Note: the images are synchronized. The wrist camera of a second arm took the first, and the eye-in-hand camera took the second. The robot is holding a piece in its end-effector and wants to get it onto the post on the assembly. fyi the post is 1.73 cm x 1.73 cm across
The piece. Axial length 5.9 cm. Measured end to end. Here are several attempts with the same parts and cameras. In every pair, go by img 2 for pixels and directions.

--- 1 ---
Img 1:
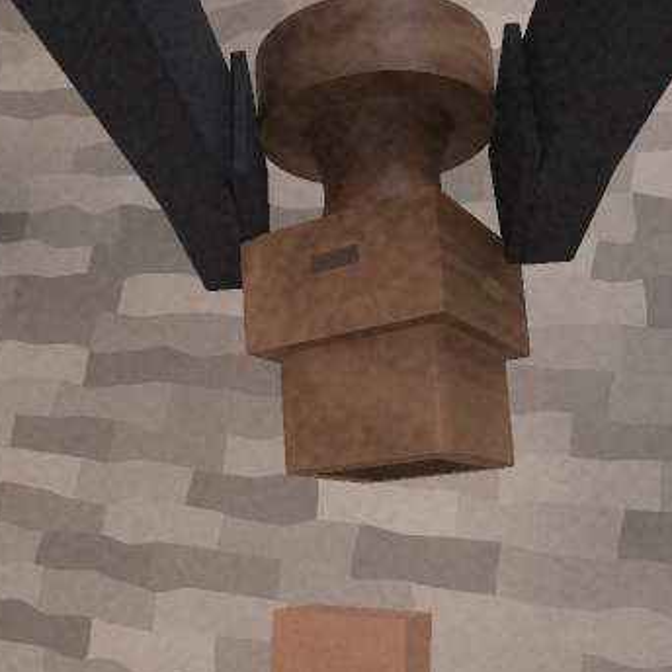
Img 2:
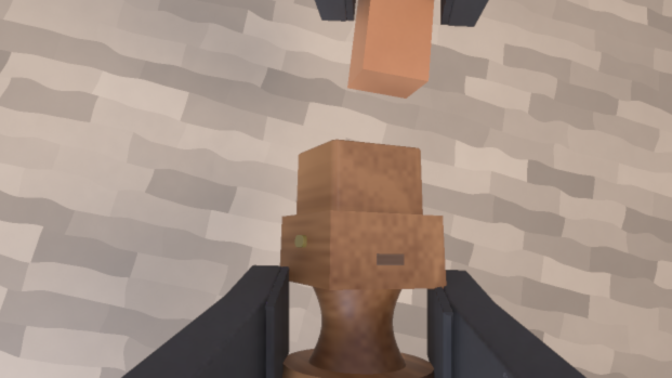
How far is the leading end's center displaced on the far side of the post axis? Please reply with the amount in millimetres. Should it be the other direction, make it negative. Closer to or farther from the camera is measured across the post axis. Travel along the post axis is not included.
-1.5
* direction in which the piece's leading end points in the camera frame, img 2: [0.02, -0.95, 0.30]

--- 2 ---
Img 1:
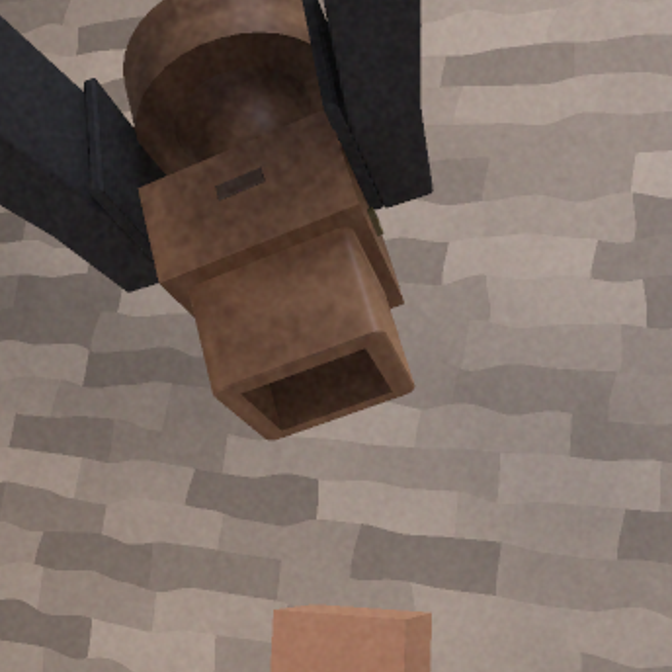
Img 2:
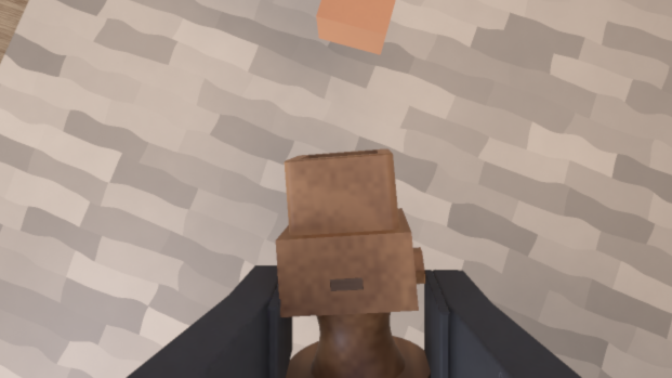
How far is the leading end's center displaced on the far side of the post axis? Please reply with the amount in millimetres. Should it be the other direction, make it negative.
-2.2
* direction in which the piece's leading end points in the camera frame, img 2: [-0.08, -0.99, 0.09]

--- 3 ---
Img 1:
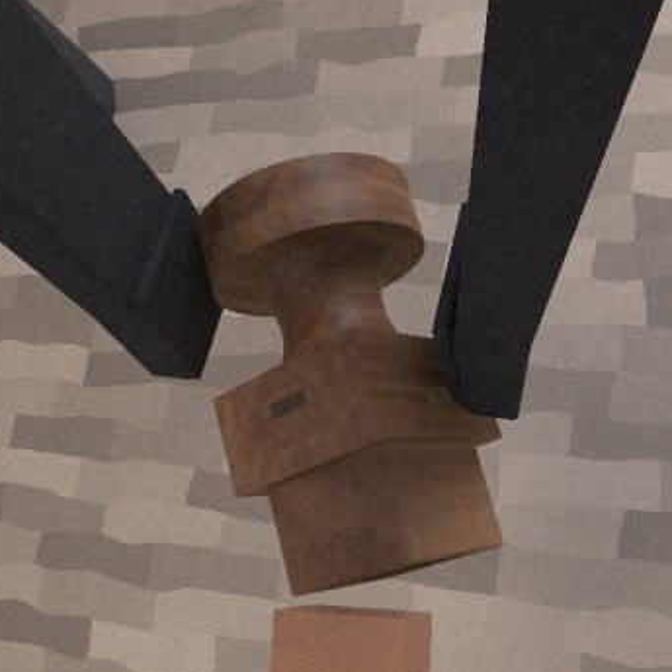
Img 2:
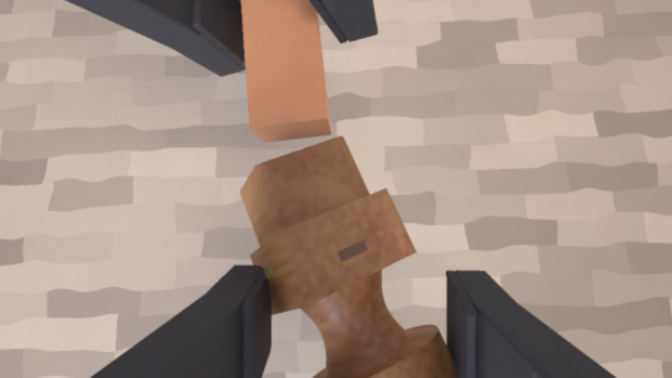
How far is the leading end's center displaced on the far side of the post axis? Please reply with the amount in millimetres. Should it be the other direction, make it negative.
12.9
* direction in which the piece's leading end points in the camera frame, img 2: [-0.40, -0.87, 0.30]

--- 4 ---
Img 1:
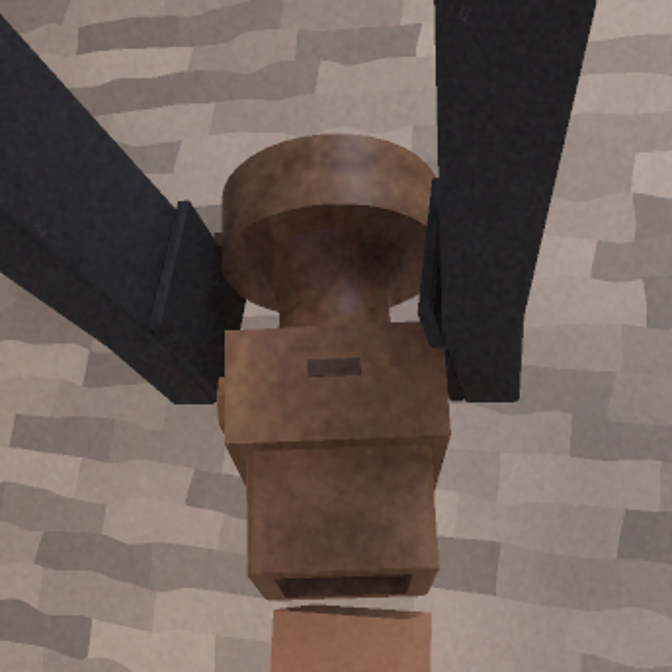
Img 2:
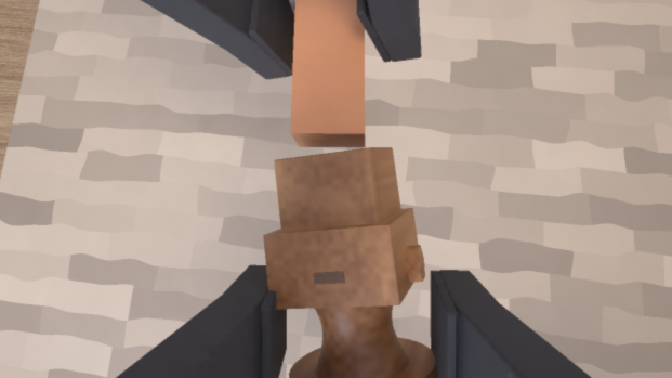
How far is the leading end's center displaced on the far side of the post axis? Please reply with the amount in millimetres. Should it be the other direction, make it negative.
-0.6
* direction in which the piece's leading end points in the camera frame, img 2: [-0.12, -0.98, 0.16]
